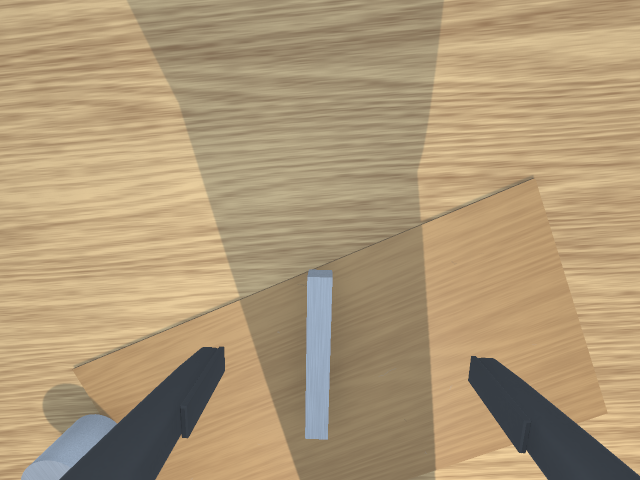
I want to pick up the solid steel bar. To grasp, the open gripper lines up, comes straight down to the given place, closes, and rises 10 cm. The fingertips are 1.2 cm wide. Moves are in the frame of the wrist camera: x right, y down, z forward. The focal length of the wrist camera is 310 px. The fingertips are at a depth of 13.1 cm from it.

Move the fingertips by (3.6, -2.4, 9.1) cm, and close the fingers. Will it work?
No

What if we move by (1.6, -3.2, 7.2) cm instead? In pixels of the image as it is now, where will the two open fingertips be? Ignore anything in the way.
(283, 268) and (440, 273)

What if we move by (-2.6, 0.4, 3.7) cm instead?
(198, 340) and (388, 347)

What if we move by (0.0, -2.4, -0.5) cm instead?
(221, 304) and (474, 313)

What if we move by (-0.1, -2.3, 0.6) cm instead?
(226, 301) and (460, 309)
